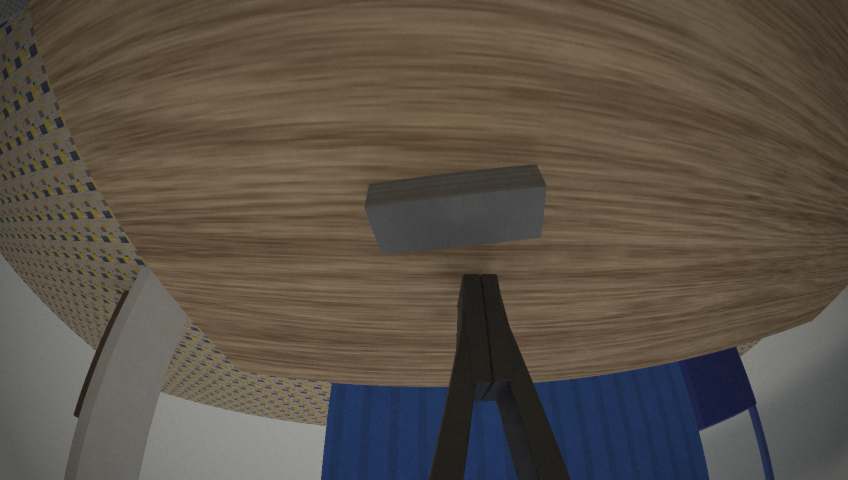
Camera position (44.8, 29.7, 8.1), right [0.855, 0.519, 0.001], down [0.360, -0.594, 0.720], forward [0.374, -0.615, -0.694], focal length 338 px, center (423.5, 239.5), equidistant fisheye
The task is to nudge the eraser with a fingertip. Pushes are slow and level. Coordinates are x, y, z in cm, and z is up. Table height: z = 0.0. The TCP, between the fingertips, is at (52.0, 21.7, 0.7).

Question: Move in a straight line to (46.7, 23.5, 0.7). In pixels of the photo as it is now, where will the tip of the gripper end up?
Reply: (369, 204)

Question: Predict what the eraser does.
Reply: It slides, and turns clockwise by about 45° (seen from above).
